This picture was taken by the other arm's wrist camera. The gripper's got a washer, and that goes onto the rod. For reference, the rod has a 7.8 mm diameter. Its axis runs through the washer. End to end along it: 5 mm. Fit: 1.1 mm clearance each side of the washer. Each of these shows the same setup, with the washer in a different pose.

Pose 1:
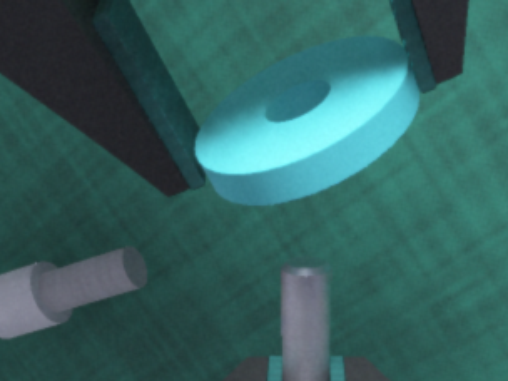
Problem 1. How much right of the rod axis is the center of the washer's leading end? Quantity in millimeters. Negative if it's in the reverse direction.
0.9

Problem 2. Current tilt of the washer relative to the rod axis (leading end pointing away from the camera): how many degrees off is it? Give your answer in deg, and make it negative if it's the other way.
18.7

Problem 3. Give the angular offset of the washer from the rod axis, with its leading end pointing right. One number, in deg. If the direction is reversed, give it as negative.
22.5

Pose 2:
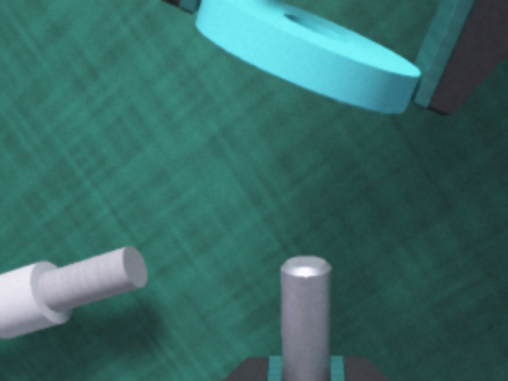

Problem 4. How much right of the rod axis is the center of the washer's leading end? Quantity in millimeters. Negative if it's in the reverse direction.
-0.5

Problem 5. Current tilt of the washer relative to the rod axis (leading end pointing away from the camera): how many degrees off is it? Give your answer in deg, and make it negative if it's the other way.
4.3

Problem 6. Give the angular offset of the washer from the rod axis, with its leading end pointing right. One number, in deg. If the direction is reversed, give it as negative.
-20.7

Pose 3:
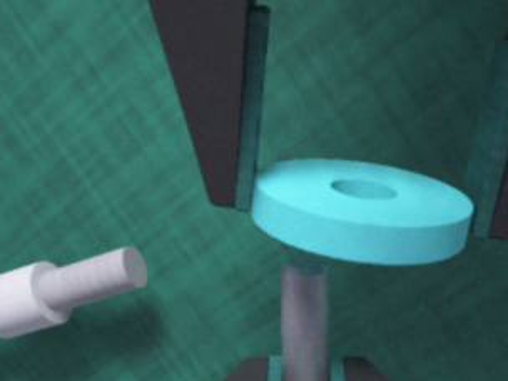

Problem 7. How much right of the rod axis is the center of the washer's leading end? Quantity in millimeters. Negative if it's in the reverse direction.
7.8

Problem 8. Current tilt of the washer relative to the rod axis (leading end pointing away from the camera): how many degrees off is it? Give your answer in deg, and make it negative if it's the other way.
2.6

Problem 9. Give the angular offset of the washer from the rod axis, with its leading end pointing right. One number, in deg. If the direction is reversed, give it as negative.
-6.8

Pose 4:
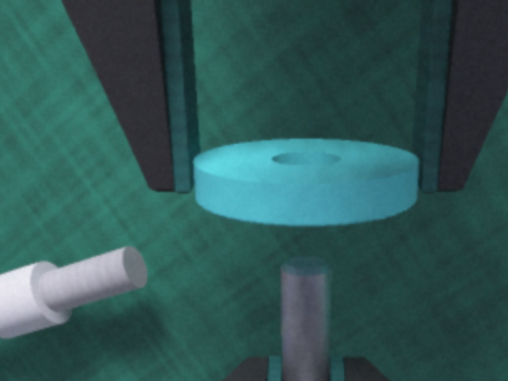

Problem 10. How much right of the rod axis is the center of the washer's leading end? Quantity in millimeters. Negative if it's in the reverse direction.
0.0

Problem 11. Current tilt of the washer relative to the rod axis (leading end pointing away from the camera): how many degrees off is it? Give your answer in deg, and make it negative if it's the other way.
0.0

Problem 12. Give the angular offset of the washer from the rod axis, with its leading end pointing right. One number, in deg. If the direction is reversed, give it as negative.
0.0

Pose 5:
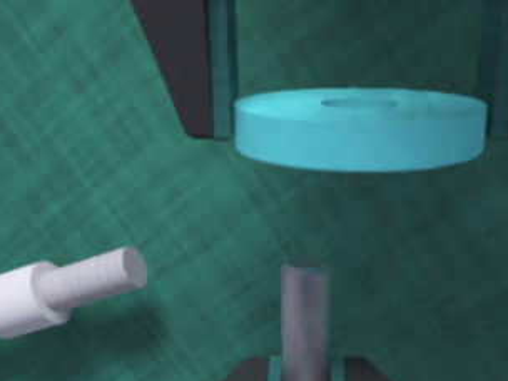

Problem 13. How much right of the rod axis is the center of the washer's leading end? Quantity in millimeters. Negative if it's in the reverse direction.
7.2

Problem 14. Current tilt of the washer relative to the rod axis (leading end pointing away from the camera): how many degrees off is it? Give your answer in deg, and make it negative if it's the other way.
0.0

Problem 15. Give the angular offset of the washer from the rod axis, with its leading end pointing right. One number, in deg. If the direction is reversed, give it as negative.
0.0

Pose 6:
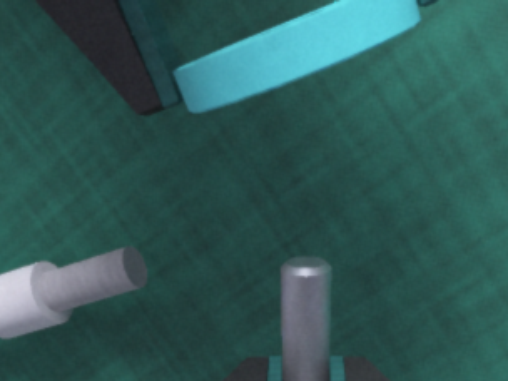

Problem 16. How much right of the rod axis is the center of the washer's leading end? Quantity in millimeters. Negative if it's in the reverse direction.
-0.4

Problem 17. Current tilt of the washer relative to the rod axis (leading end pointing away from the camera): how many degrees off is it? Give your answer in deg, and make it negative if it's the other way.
-0.7

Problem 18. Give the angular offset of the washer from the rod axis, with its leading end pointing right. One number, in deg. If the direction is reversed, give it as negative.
20.0

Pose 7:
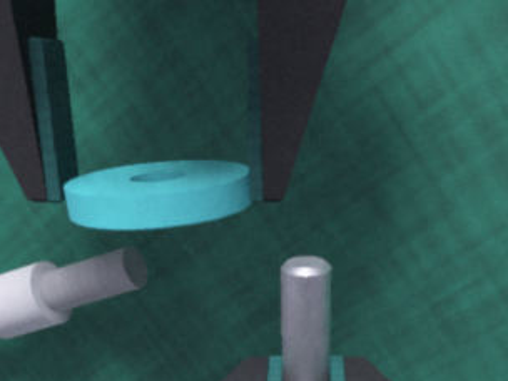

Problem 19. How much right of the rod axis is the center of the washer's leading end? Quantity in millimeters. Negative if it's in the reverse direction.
-23.1

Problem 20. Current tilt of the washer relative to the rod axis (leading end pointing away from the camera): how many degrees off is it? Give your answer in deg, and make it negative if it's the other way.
-2.2

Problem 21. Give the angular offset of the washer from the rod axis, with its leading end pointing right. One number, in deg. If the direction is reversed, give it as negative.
3.1

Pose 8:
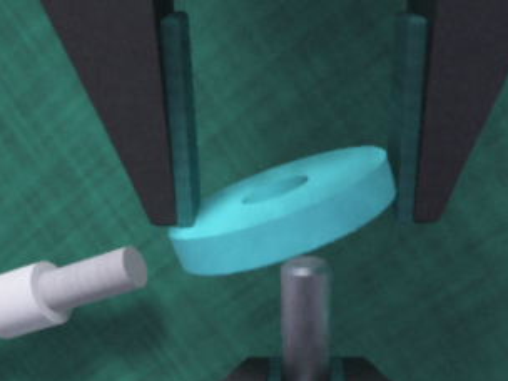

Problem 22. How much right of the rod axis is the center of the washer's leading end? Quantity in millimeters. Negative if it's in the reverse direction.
-2.7

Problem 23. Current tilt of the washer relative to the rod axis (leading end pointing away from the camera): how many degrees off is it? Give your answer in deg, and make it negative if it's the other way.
-0.4

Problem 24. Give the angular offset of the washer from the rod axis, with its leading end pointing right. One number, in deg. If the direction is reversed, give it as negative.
18.6
